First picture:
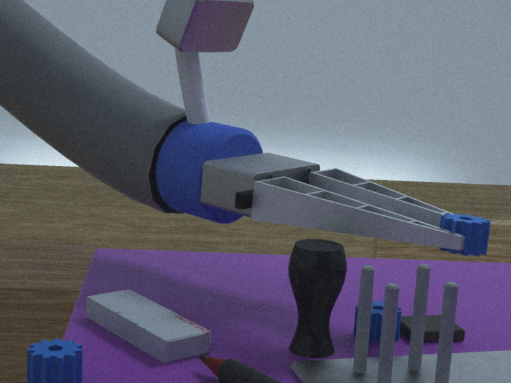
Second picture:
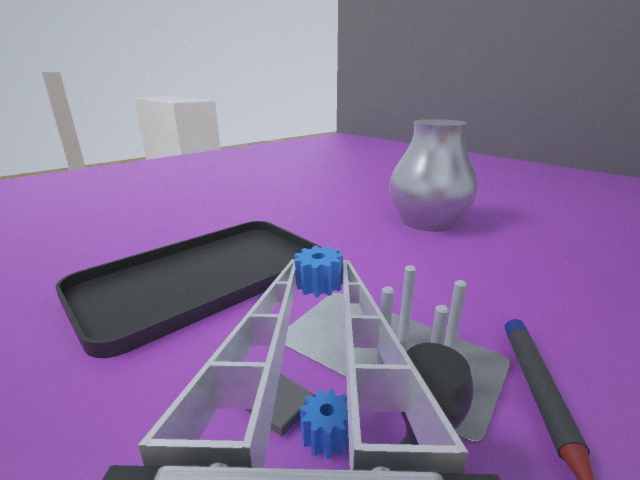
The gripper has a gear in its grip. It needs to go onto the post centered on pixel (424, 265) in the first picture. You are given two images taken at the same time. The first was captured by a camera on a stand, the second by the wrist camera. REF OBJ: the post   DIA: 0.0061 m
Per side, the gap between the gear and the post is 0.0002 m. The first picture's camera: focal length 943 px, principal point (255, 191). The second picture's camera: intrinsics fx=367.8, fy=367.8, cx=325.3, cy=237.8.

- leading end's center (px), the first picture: (461, 250)
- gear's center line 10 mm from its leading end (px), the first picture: (464, 230)
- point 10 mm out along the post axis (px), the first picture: (426, 244)
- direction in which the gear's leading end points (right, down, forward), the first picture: [-0.08, 0.98, 0.17]
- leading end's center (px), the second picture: (319, 284)
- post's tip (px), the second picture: (388, 288)
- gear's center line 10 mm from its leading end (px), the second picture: (318, 266)
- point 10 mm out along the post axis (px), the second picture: (389, 271)
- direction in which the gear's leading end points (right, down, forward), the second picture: [0.04, 0.91, 0.41]
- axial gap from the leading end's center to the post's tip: 0.0016 m
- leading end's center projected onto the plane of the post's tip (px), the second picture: (319, 286)
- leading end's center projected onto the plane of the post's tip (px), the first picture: (461, 253)
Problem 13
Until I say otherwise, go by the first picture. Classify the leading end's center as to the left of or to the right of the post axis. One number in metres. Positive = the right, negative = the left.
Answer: 0.0168
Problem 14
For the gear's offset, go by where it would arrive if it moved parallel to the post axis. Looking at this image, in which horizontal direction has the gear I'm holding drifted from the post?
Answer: To the right.
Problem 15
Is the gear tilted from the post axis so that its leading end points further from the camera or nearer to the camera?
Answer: nearer
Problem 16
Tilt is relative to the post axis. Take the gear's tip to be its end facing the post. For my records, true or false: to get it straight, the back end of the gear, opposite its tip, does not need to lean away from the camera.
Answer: True
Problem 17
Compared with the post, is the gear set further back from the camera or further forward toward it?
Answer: Further back
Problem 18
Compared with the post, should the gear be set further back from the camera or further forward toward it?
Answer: Further forward
